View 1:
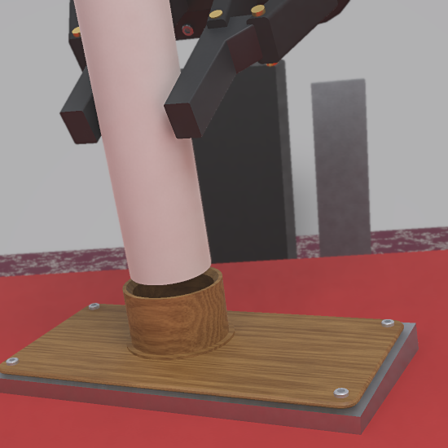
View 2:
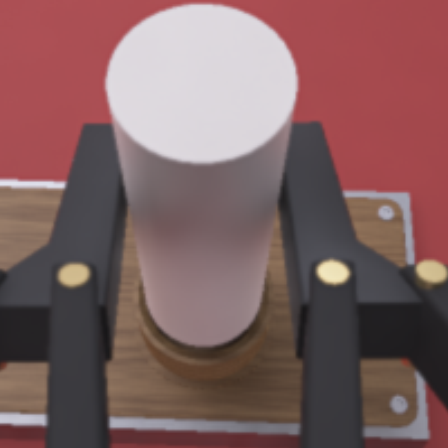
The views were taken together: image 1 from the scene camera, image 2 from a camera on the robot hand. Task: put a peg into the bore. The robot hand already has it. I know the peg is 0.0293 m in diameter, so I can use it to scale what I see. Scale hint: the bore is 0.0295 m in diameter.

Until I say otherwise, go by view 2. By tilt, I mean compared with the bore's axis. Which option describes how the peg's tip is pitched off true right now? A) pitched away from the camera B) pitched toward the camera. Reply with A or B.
B
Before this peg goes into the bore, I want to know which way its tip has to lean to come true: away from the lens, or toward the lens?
Away from the lens
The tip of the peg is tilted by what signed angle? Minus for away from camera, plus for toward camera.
+3°
